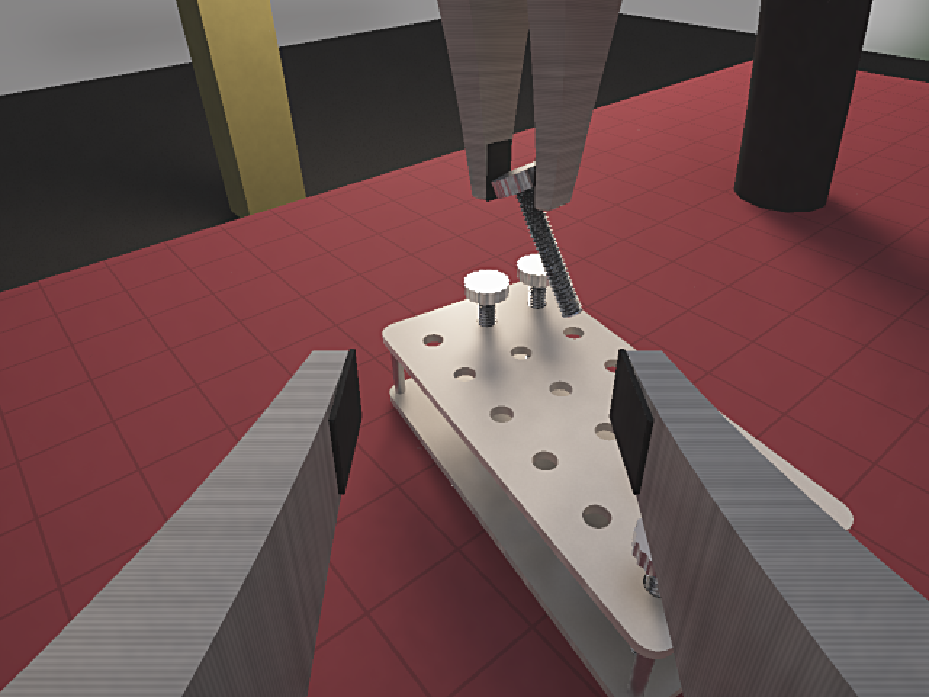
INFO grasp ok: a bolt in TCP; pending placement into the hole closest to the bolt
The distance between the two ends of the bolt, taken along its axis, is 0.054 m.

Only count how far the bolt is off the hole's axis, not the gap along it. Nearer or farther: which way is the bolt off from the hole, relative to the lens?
Farther
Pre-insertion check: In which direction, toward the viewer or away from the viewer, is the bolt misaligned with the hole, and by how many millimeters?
Away from the viewer, 6.9 mm
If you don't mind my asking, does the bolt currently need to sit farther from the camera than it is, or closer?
closer
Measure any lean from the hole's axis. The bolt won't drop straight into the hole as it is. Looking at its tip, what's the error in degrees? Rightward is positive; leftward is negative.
+25°
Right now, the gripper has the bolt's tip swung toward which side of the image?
Right
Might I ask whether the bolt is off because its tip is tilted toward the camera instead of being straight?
Yes
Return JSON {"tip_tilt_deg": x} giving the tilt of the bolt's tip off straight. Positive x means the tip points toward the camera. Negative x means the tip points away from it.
{"tip_tilt_deg": 14}
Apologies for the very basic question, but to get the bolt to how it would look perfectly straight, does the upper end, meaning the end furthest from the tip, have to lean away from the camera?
No
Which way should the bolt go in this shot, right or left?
It should go left.
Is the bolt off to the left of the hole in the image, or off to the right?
It's off to the right.
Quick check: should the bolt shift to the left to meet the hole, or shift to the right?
It should shift to the left.
